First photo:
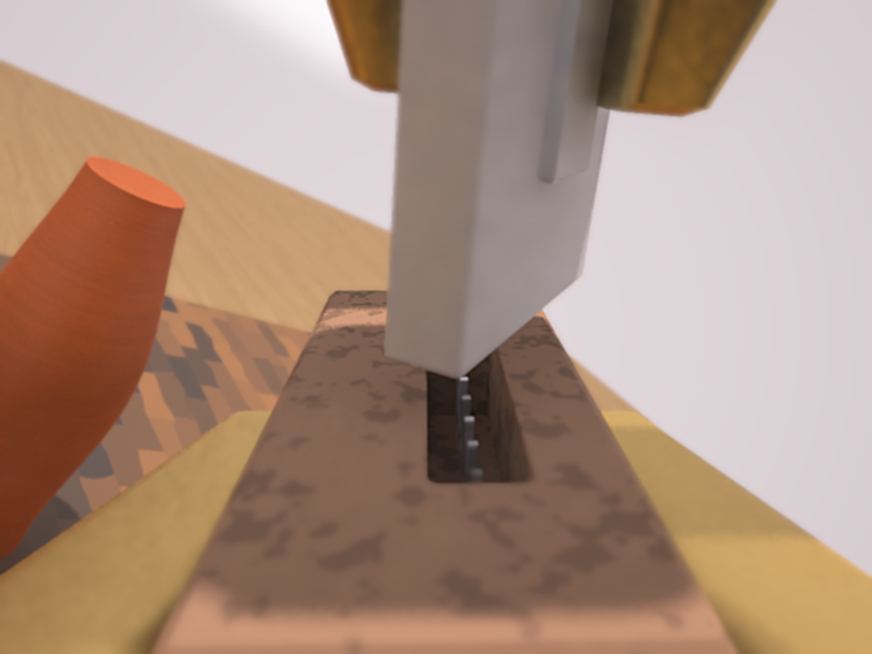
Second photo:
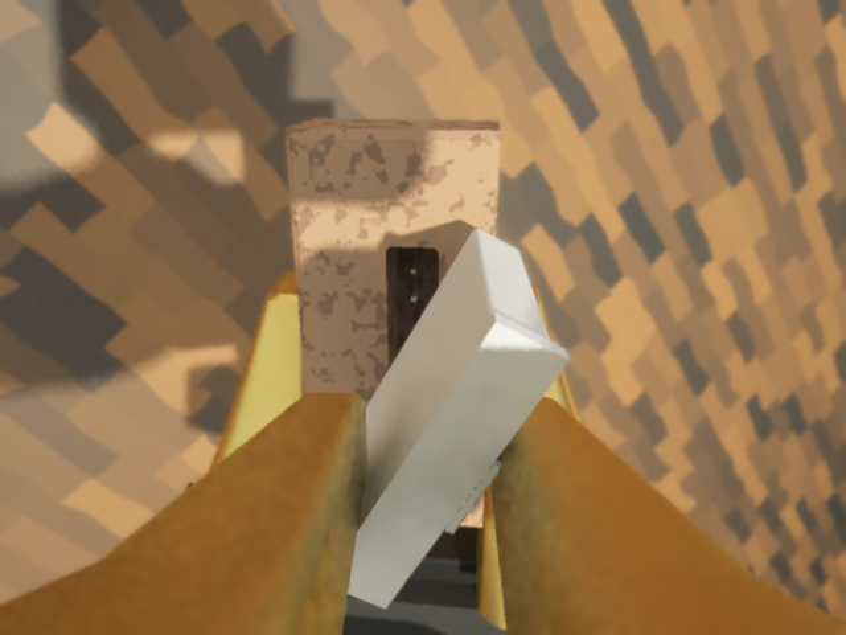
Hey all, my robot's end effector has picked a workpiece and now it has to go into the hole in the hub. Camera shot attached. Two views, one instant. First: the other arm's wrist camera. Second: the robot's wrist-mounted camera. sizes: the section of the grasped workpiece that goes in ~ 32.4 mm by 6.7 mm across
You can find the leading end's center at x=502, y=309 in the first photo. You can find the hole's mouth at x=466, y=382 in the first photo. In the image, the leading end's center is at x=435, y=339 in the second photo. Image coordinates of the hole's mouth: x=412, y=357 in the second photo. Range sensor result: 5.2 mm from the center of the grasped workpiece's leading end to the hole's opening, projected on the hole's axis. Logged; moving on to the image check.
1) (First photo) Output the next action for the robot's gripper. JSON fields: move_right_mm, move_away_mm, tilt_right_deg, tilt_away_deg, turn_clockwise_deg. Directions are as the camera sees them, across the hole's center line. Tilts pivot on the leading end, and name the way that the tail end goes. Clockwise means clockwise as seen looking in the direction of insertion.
{"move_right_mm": -3.1, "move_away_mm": -5.6, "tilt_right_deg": -5, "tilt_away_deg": 3, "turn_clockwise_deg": -29}

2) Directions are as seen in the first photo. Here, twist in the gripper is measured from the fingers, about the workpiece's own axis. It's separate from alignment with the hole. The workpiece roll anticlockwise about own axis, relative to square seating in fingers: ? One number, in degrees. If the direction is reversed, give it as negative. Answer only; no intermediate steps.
-28
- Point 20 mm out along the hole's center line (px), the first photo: x=470, y=153
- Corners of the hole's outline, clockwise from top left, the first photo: x=425, y=323, x=490, y=323, x=537, y=483, x=426, y=484
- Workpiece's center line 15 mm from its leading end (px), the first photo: x=522, y=147
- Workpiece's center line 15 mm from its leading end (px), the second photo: x=434, y=400
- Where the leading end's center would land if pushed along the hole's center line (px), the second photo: x=438, y=324
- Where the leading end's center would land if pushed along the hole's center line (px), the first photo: x=500, y=360
